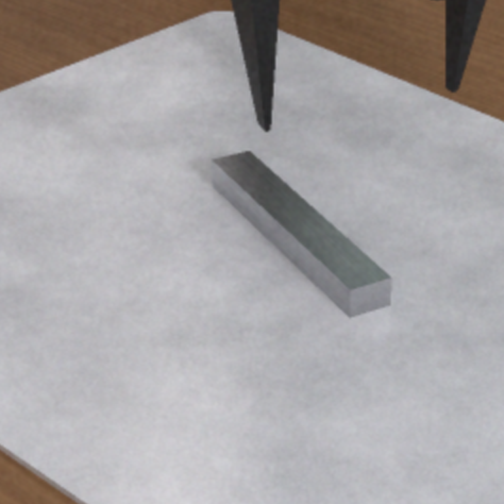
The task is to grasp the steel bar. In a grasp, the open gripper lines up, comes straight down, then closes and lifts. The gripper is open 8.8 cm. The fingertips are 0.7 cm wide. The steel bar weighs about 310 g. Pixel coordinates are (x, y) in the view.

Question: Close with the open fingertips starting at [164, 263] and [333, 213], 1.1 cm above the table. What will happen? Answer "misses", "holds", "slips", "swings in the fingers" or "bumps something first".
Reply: holds
